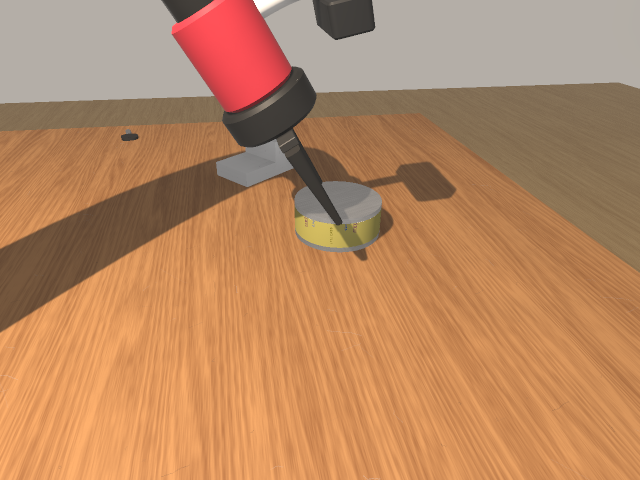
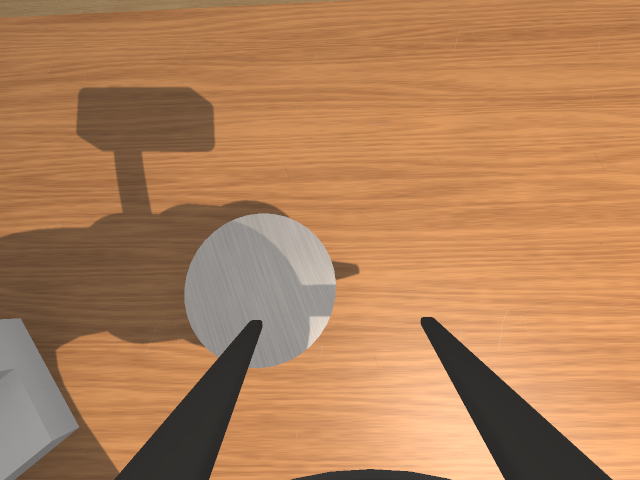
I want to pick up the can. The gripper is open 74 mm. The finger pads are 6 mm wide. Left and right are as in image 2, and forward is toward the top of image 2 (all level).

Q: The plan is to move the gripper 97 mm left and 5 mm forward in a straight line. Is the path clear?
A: Yes.
